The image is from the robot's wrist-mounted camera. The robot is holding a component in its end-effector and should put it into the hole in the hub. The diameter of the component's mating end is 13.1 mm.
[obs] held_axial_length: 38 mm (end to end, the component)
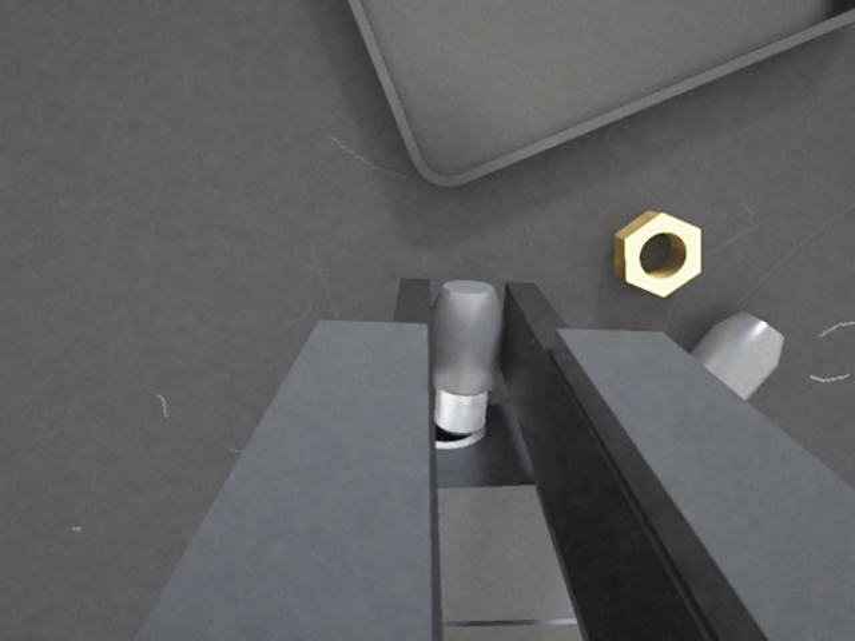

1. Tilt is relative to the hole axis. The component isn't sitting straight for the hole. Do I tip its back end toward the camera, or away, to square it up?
Away

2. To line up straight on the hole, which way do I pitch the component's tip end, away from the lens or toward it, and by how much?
Toward the lens, 3°

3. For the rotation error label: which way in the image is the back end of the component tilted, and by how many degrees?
Right, 5°

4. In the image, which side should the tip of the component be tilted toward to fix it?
Right

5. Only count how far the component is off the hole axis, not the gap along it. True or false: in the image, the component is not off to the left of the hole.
True
